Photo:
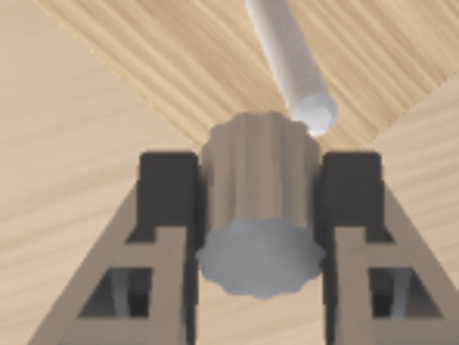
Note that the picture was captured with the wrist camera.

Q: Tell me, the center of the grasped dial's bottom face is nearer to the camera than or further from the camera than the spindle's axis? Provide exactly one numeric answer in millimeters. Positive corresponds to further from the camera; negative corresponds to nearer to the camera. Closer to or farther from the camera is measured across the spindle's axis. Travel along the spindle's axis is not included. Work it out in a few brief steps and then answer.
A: Leading end at (260,154), spindle at (317,119)
Gap along the axis ≈ 15.3 mm
Pushed straight on, it lands at (240,95)
Its miss has a component of 51.1 px nearer to the camera
Scale that way ≈ 6.22 px/mm
Offset = 51.1 / 6.22 = 8.2 mm
=> -8.2
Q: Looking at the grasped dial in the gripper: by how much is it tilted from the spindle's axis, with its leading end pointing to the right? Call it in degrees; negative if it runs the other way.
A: +14
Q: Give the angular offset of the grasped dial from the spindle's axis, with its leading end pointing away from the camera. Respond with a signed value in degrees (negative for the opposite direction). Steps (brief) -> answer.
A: Leading end at (260,154)
10 mm back along its center line: (260,213)
If it were straight, that would be at (276,197)
The difference has a component of 11.3 px further from the camera
At about 6.82 px/mm, that's 11.3 / 6.82 = 1.7 mm
Its rear end leans asin(1.7 / 10) = 10° that way, so its leading end points nearer to the camera
=> -10
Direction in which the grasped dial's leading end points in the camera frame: [0.00, -0.76, 0.65]
